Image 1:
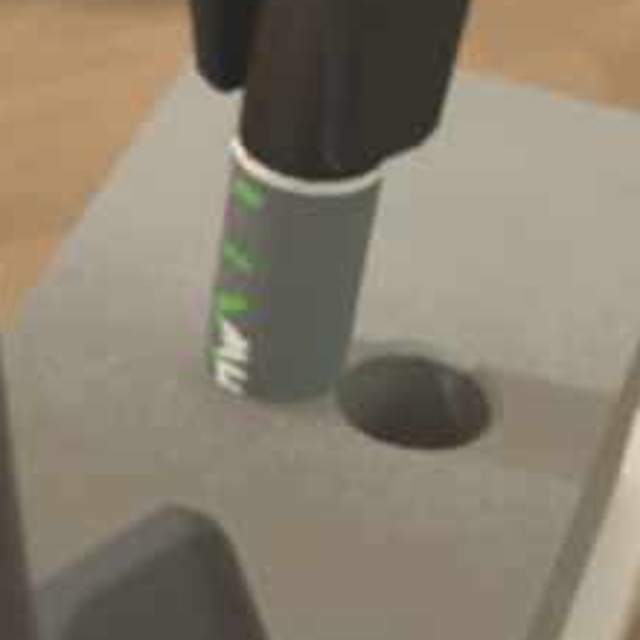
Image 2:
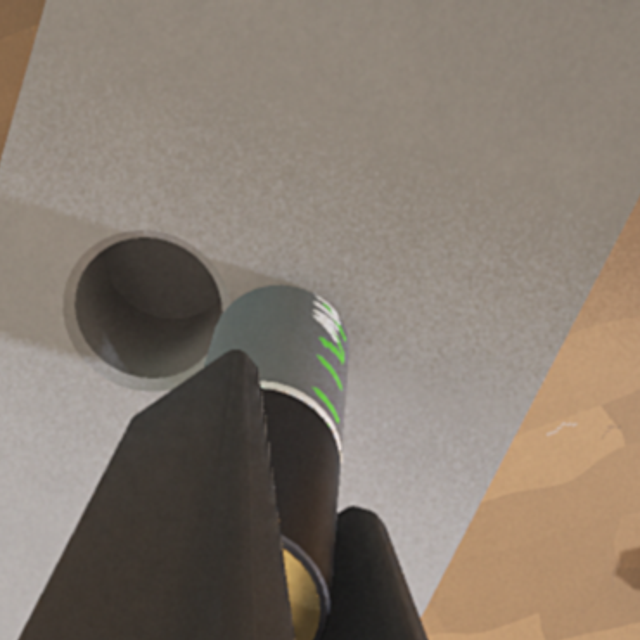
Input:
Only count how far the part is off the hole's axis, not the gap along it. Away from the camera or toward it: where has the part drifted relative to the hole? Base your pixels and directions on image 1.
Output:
Away from it
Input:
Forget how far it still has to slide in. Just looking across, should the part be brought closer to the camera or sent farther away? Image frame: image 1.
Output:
closer
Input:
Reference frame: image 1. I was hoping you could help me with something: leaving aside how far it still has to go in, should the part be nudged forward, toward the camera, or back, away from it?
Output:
forward
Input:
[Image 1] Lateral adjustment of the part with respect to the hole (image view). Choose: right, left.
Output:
Right
